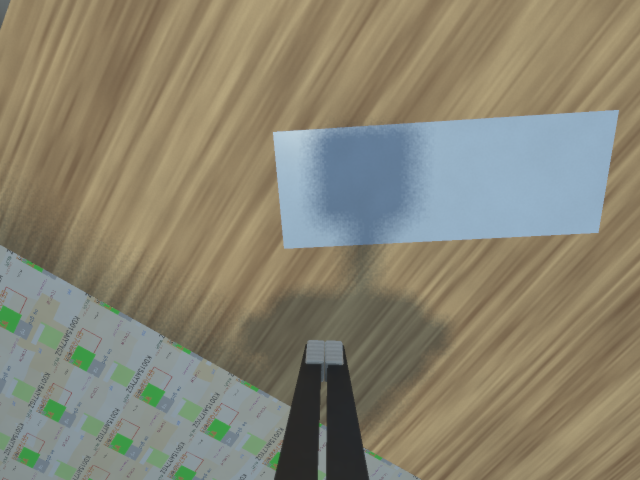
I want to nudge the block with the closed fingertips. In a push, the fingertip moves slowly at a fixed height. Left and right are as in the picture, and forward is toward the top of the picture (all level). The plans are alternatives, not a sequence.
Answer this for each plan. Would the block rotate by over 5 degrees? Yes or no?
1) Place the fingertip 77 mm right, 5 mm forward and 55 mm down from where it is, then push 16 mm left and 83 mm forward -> Yes
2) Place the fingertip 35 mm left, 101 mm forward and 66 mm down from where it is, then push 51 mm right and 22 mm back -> Yes
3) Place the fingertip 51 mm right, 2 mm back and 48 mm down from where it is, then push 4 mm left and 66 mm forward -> No
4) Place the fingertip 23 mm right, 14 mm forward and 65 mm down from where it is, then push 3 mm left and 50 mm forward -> Yes
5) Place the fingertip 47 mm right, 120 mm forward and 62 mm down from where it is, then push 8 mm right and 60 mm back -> Yes
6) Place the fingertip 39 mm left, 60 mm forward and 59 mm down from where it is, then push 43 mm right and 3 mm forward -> No
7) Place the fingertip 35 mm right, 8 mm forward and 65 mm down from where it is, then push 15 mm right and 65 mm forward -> No
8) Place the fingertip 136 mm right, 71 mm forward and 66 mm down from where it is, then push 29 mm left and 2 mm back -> No
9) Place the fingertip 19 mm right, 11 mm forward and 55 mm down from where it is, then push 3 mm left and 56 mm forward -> Yes
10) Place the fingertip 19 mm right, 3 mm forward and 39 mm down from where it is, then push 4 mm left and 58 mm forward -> Yes
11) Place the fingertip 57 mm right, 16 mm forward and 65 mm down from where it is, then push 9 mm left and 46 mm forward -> No
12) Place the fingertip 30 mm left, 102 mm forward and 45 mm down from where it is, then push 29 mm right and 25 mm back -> Yes
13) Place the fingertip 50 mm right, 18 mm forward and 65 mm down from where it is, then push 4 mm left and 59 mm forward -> No
